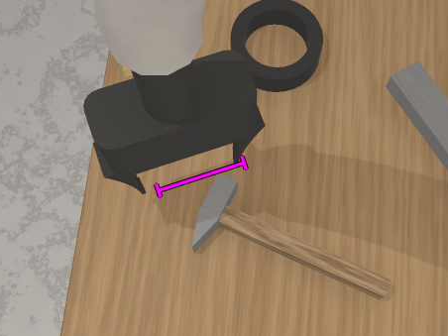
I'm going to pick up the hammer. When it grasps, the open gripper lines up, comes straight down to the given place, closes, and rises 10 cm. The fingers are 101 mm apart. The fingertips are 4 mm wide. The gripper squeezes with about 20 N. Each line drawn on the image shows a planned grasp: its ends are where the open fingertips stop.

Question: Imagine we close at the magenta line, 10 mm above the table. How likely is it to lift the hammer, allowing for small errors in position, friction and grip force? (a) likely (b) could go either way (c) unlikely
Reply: c
